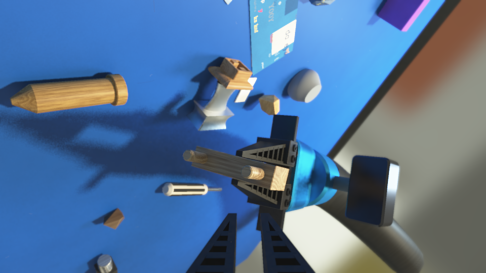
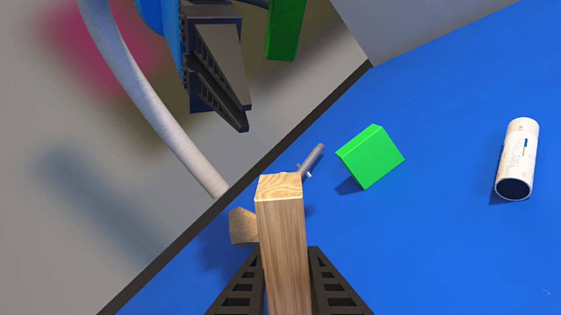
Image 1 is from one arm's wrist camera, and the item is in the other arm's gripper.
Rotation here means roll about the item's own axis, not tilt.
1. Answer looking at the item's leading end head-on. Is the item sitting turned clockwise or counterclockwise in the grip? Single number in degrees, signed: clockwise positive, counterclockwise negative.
+5
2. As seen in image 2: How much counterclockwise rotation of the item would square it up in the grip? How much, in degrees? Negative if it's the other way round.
-5
